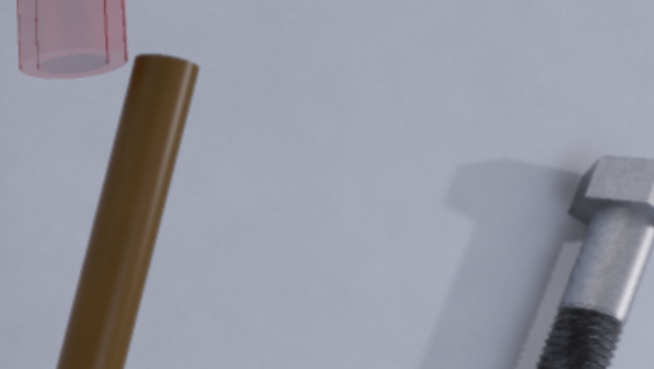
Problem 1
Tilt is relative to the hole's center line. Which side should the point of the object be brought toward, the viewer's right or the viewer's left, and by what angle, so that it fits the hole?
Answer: The viewer's left, 16°
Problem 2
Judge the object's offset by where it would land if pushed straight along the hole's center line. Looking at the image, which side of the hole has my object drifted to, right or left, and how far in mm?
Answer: Right, 7.7 mm
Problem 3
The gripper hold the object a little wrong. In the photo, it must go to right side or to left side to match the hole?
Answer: Left side
